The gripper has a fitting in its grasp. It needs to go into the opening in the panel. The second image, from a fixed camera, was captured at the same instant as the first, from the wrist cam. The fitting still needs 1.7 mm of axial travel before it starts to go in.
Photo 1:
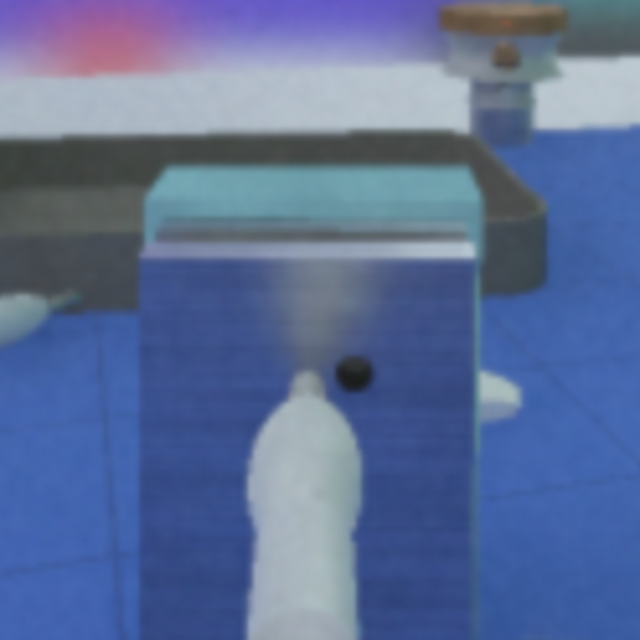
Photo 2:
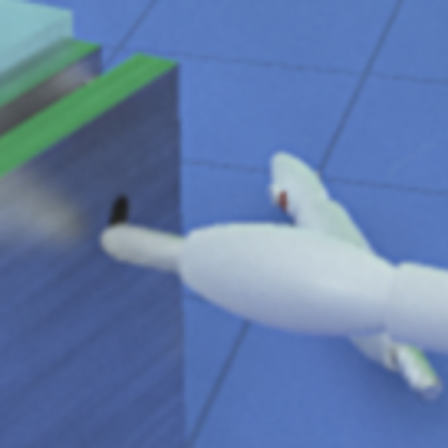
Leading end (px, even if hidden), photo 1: (307, 383)
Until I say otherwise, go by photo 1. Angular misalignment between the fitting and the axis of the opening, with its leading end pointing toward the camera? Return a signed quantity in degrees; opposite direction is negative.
-2.4
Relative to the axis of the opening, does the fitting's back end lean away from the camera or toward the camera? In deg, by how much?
Toward, 2.4°
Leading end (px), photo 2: (106, 239)
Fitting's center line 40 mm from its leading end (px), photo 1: (304, 564)
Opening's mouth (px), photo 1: (354, 374)
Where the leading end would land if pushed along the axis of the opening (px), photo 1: (308, 377)
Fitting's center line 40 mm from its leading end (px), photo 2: (427, 308)
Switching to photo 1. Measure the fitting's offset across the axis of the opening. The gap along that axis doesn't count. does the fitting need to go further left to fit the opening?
no
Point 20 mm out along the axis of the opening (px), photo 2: (266, 254)
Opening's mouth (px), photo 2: (119, 214)
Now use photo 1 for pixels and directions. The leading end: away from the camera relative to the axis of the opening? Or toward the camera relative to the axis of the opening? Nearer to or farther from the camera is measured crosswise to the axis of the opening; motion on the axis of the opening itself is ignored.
Away
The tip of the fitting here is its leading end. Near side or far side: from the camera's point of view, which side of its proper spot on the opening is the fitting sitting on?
Far side
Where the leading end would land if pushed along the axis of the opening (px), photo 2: (94, 235)
